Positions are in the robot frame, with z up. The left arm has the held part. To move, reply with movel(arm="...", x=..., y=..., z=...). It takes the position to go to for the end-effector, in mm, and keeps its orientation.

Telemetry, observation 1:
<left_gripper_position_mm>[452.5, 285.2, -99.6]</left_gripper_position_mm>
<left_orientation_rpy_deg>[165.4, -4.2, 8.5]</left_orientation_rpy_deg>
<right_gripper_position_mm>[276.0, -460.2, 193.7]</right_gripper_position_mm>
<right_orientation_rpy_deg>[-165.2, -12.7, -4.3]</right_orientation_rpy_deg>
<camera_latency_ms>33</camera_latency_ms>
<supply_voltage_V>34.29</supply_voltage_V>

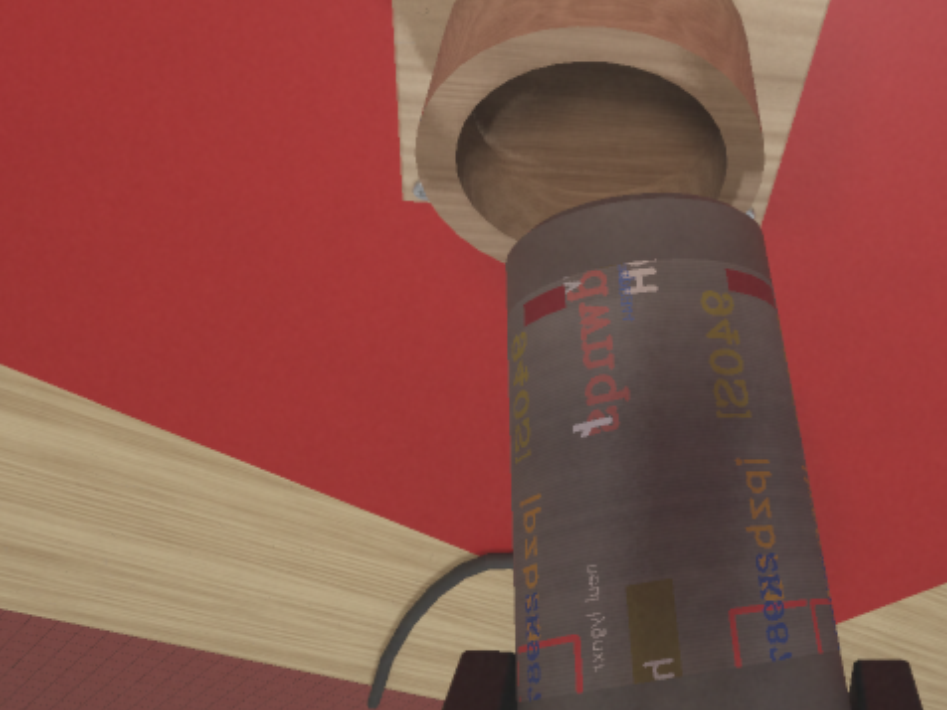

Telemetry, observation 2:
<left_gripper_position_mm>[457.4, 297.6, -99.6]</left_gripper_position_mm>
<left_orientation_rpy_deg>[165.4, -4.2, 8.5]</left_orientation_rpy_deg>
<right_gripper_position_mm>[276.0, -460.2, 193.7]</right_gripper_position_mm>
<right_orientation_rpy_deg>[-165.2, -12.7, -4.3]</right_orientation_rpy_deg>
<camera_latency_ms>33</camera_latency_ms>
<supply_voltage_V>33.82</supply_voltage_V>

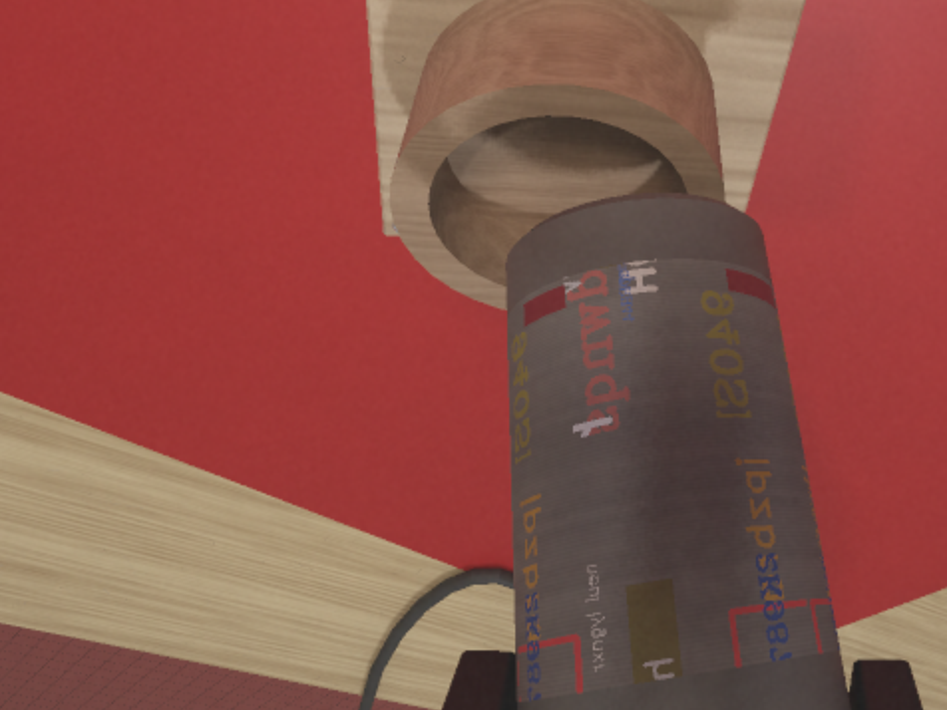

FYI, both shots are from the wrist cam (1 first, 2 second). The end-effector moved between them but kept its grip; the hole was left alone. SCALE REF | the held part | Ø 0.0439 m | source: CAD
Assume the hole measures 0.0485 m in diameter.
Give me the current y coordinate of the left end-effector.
297.6 mm
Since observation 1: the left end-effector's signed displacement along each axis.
[4.9, 12.4, 0.0]
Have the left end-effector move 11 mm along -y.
movel(arm="left", x=457.4, y=286.6, z=-99.6)
